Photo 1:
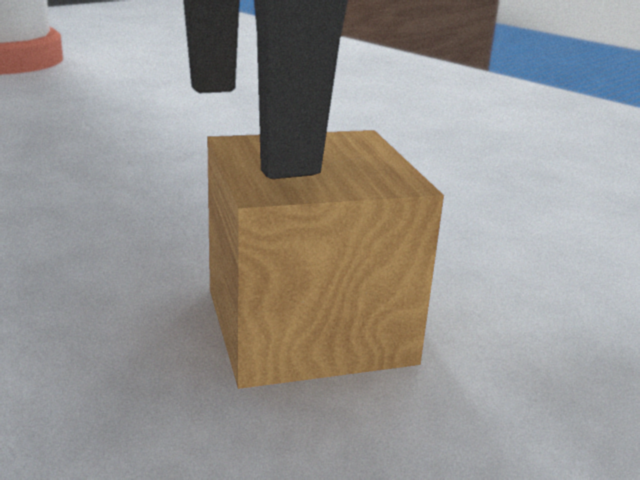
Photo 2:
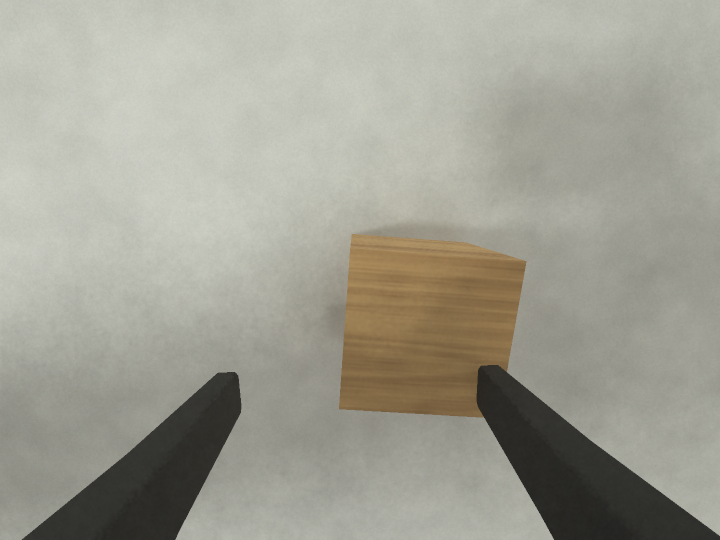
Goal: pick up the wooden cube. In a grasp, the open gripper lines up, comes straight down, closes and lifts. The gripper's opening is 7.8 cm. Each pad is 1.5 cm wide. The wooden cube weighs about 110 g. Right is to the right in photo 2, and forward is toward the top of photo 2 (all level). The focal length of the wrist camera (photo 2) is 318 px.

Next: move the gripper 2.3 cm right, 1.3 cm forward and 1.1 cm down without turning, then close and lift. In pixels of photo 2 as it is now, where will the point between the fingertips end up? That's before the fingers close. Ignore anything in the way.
[422, 336]

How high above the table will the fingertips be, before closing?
5.1 cm

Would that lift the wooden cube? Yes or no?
Yes

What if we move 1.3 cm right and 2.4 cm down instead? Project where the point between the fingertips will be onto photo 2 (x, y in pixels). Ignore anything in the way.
[390, 354]

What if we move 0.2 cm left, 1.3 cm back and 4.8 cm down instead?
[353, 358]

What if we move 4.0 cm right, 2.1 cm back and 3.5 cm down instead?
[447, 385]
